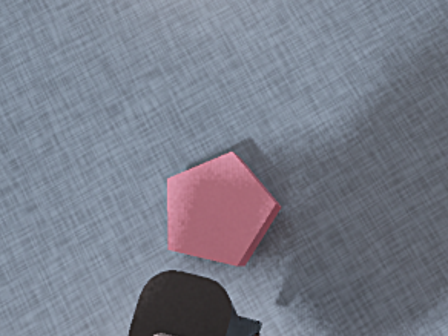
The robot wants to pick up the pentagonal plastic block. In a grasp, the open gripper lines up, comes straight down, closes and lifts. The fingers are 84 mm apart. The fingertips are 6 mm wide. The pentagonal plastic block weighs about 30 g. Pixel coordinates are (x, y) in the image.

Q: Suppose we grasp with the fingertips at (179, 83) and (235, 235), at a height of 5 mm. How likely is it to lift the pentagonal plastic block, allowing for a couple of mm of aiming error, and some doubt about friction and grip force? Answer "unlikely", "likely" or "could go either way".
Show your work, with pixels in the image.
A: Way in: a finger hits the pentagonal plastic block at (225, 236).
Answer: unlikely
